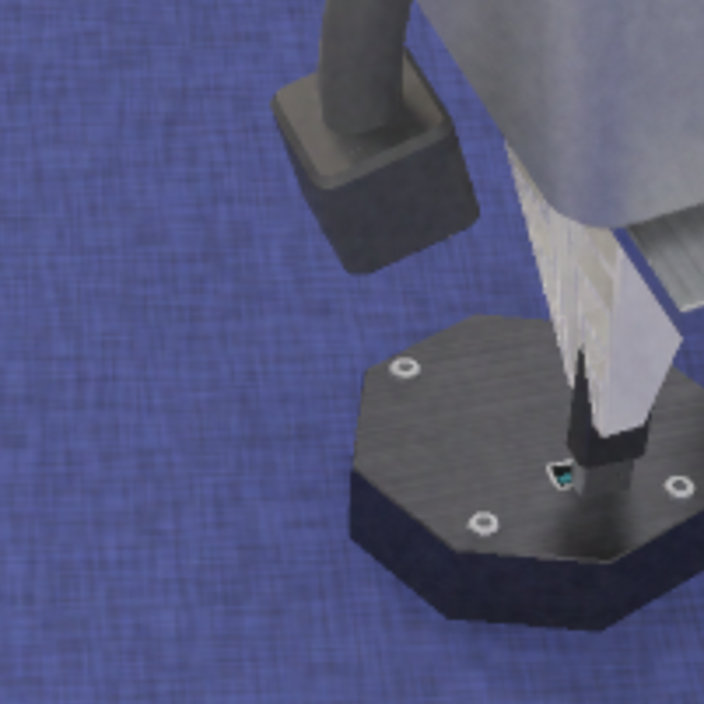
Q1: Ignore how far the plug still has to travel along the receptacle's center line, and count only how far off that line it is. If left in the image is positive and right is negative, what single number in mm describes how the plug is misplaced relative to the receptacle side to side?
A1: -4.2 mm
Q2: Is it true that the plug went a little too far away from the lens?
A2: No
